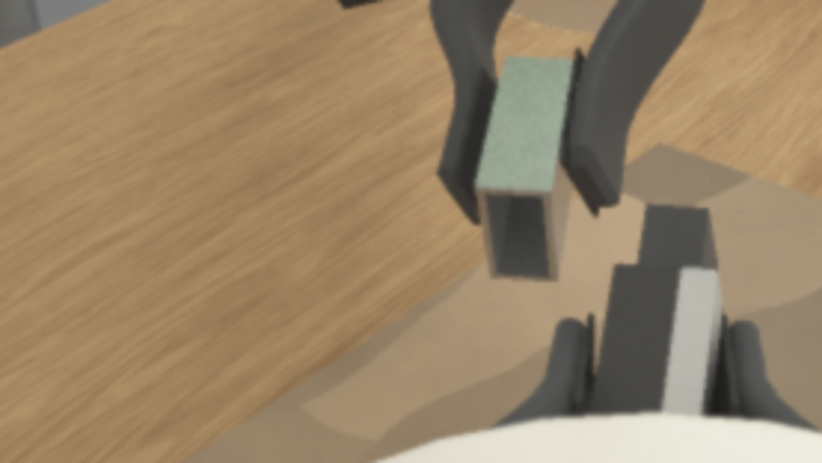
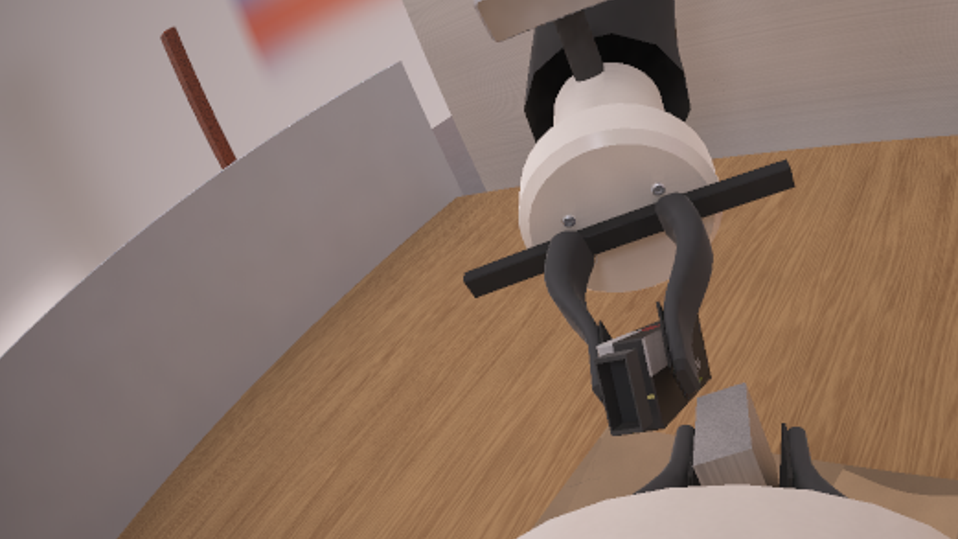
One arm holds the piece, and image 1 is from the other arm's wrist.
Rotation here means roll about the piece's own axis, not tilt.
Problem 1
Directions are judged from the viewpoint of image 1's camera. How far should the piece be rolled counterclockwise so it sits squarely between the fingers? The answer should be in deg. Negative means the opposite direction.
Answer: 20

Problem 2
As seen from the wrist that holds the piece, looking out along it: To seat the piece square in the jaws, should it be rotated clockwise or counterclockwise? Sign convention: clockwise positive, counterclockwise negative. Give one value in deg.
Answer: 20

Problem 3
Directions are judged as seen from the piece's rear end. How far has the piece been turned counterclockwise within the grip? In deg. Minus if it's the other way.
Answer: 20
